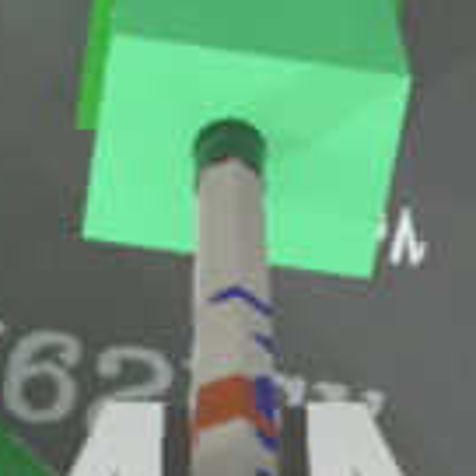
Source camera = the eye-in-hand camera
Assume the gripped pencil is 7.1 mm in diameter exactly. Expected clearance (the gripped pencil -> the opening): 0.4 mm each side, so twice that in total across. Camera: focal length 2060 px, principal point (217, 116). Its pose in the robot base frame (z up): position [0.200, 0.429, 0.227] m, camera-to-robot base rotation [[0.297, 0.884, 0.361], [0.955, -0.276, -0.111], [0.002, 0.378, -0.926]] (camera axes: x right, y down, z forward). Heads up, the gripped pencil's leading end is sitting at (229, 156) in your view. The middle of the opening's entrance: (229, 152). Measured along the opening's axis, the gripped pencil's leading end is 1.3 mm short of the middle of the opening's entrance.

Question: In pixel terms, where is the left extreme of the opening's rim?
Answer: (191, 153)

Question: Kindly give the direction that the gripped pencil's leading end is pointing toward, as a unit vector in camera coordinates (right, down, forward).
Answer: [0.00, -0.38, 0.93]

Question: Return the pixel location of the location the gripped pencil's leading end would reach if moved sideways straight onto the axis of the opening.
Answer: (229, 157)

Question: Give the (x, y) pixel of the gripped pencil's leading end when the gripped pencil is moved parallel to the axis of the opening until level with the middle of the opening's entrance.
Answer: (229, 151)

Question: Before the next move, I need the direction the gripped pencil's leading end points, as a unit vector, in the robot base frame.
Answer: [0.00, 0.00, -1.00]

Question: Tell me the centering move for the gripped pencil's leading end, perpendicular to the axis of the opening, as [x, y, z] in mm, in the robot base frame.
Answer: [0.1, 0.0, 0.0]

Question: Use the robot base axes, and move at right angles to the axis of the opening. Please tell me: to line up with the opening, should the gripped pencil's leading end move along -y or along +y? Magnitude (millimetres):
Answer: 0 mm

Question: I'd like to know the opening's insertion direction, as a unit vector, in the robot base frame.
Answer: [0.00, 0.00, -1.00]
